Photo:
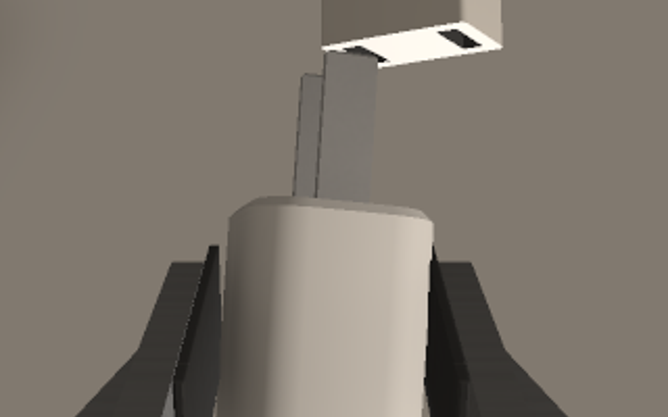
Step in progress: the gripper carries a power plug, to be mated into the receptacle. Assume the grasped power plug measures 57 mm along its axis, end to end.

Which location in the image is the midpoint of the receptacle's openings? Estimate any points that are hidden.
[412, 47]
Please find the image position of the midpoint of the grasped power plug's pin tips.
[338, 65]
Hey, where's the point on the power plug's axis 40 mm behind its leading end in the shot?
[316, 387]
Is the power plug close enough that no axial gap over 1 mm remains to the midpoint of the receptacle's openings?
Yes
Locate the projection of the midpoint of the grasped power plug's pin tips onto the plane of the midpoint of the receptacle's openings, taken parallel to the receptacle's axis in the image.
[338, 60]
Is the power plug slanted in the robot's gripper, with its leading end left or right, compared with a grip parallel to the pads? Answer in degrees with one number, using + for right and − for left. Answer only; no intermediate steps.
4
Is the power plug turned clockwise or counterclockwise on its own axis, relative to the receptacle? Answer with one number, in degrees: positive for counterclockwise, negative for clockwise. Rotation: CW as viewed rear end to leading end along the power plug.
44
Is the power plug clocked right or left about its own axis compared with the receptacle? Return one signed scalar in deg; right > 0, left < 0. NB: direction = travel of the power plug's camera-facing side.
-44
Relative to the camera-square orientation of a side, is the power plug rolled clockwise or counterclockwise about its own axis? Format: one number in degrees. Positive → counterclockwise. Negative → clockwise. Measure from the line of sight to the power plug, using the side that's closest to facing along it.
-14
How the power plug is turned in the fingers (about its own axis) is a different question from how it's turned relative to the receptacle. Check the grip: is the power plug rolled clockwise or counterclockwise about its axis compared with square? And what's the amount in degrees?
Clockwise, 14°
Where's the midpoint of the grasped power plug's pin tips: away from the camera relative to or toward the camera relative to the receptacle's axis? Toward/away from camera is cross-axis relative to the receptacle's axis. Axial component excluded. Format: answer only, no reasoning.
Away
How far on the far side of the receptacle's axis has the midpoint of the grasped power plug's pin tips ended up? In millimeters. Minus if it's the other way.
5.3
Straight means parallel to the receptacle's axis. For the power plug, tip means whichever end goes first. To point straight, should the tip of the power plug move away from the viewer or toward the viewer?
away
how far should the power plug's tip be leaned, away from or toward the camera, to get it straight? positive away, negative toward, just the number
+2°
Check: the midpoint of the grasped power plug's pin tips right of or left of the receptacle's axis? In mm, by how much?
Left, 9.1 mm
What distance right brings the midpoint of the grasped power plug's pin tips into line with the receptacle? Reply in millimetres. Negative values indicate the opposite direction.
9.1
